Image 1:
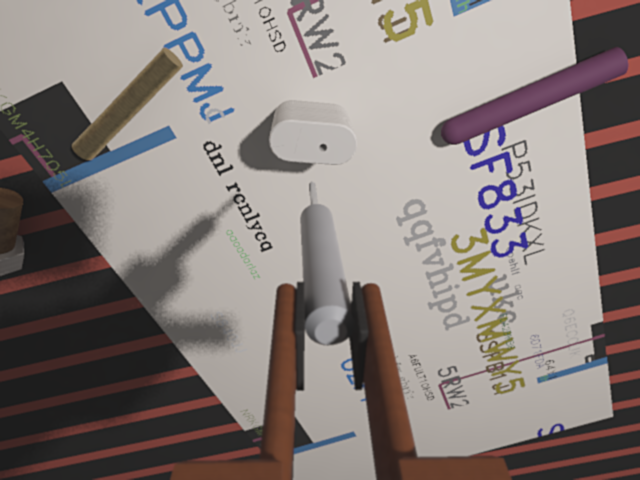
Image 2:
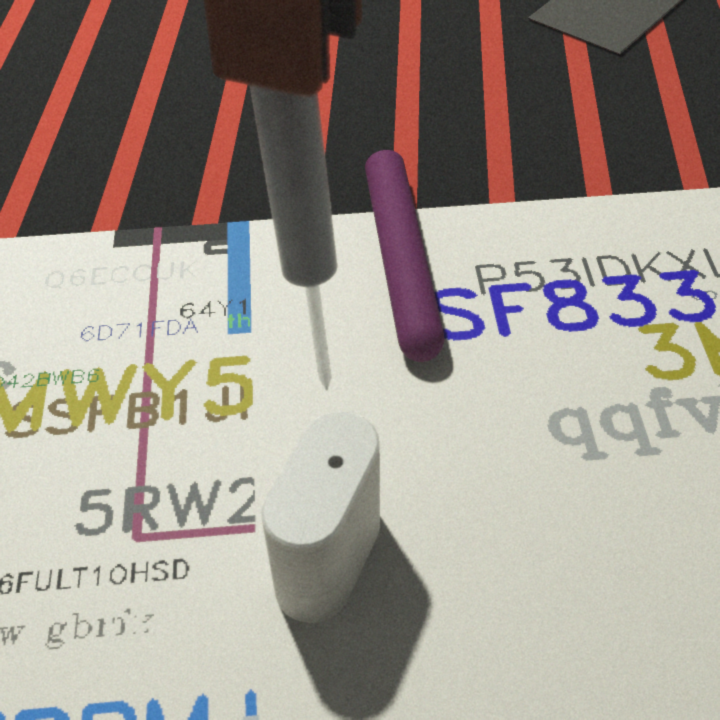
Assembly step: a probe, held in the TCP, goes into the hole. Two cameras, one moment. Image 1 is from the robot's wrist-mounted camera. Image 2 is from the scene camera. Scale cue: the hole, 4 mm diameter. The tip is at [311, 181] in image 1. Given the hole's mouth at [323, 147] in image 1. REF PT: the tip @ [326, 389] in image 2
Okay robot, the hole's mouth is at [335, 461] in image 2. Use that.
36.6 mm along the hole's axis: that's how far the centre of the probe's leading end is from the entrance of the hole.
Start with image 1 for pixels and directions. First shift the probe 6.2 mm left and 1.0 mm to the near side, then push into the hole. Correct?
No. That move goes the wrong way. Swing the probe's tail end 3.4° to the far side, pivoting on its tip. Move the probe 6.2 mm right and 1.0 mm to the near side. Then push it straight in.
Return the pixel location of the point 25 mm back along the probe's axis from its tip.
[314, 206]
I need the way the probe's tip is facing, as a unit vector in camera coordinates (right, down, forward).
[-0.07, -0.44, 0.90]
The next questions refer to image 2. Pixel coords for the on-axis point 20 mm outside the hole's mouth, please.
[332, 413]
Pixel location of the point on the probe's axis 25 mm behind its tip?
[315, 307]
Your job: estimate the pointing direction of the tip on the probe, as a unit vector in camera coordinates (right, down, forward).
[0.07, 0.68, 0.73]
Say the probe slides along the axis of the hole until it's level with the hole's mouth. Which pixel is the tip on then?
[333, 483]
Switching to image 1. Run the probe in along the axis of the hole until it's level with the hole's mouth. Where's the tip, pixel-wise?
[310, 150]
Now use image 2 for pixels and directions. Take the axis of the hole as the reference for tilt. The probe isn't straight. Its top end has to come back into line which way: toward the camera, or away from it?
toward
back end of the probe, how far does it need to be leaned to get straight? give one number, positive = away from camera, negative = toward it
-2.7°
